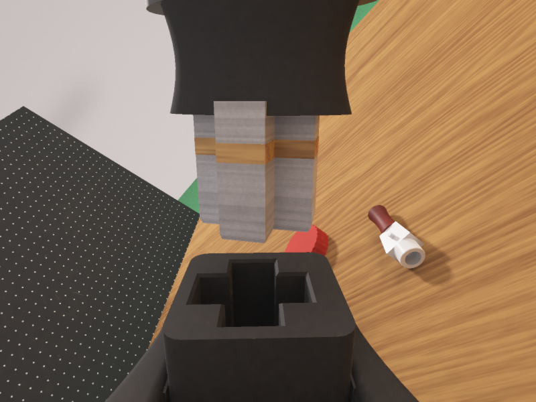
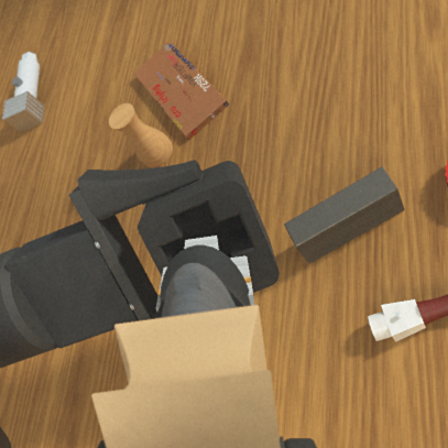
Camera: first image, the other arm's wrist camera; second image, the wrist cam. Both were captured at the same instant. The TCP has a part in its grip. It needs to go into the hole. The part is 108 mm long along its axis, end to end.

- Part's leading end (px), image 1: [258, 220]
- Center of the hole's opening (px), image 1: [252, 286]
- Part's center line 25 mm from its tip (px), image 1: [257, 133]
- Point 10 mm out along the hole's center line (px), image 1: [251, 257]
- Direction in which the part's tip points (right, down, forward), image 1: [0.00, 0.96, 0.29]
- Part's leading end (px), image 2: [207, 274]
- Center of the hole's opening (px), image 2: [207, 247]
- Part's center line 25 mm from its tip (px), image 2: [207, 305]
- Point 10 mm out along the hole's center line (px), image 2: [206, 256]
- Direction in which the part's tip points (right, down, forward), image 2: [-0.03, -0.38, 0.92]
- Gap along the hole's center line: 22 mm
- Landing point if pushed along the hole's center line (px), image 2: [207, 252]
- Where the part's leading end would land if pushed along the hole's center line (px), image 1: [259, 287]

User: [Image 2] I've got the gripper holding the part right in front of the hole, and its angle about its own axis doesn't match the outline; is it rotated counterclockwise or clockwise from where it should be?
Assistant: It's rotated 15° clockwise from where it should be.

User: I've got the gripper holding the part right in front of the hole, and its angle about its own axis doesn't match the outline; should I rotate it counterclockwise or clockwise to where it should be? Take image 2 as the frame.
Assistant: Rotate it 15° counterclockwise.

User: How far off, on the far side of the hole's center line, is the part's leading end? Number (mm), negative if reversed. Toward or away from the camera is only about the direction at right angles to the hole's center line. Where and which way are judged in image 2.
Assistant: 2

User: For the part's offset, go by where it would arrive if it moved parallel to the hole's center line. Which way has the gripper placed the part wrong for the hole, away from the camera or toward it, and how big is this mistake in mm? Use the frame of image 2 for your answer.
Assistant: Away from the camera, 2 mm.

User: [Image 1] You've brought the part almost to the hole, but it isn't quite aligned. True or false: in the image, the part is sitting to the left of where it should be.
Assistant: False

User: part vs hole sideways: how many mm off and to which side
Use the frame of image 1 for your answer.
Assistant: 2 mm, right
